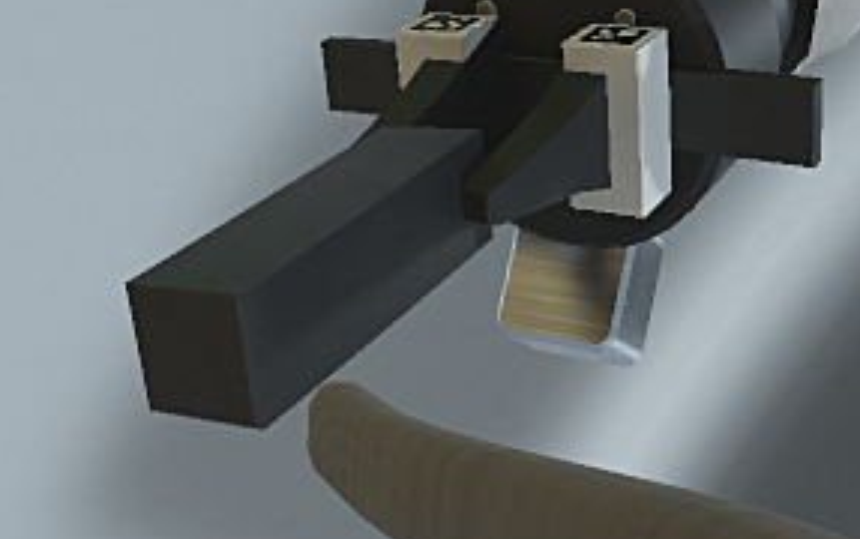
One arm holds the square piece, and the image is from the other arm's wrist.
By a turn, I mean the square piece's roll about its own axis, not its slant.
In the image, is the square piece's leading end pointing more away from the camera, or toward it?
Toward
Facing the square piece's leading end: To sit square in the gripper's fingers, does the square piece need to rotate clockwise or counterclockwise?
Clockwise
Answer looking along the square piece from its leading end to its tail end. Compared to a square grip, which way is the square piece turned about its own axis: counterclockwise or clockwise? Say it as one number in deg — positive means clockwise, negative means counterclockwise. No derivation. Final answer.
-4
